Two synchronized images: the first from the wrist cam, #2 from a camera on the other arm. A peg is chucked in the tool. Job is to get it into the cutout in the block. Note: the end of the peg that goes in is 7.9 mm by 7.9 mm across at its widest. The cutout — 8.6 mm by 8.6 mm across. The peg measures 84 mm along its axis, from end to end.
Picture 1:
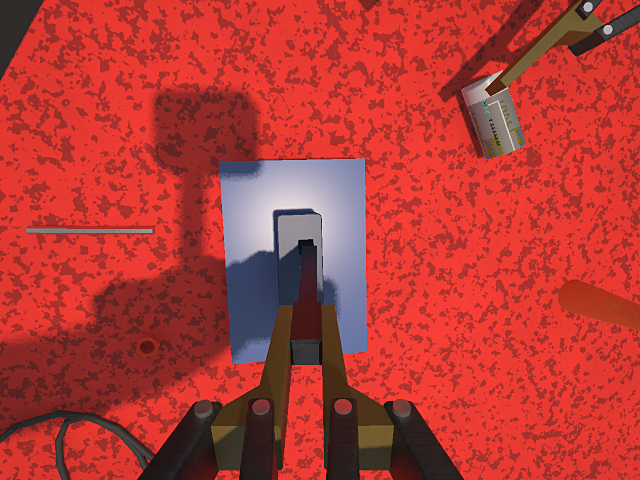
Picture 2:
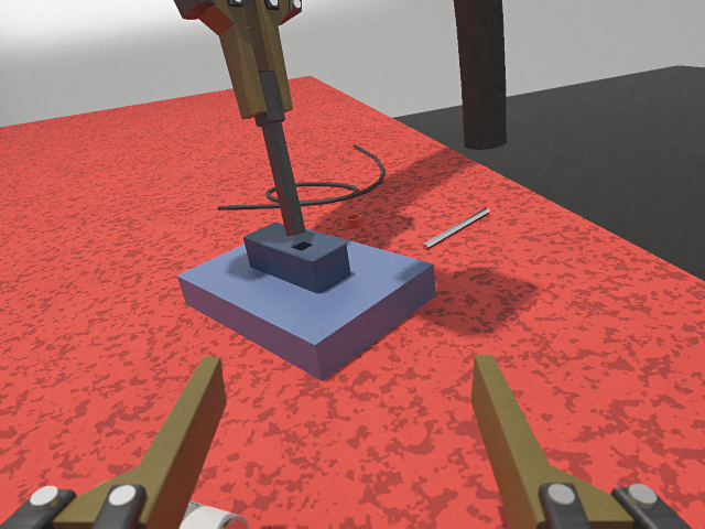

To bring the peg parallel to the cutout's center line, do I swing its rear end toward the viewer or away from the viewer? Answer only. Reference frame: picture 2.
toward
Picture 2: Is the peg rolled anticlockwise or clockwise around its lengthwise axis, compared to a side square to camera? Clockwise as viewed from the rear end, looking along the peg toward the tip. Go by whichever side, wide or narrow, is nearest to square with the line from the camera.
anticlockwise
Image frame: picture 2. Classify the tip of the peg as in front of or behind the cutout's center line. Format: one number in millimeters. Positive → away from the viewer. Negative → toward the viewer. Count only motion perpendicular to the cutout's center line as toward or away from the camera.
0.6
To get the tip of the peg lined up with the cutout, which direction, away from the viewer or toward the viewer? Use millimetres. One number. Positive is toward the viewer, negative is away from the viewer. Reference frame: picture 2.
0.6
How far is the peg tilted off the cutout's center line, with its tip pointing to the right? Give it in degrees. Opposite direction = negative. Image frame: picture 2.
2
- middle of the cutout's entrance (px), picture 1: (306, 247)
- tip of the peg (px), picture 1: (309, 252)
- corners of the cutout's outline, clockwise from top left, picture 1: (298, 240), (313, 239), (313, 254), (298, 254)
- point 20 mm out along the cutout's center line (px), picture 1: (310, 253)
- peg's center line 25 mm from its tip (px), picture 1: (309, 273)
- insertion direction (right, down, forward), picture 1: [-0.14, -0.13, 0.98]
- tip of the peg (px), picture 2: (296, 233)
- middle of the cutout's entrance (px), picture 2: (302, 246)
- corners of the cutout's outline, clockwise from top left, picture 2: (291, 247), (303, 241), (313, 244), (301, 250)
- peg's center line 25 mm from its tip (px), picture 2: (285, 187)
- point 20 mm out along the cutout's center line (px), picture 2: (295, 211)
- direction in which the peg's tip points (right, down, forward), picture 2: [0.20, 0.97, 0.16]
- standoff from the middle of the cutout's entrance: 7.3 mm
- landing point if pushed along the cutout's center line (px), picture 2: (298, 246)
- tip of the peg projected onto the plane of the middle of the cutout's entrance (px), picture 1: (308, 249)
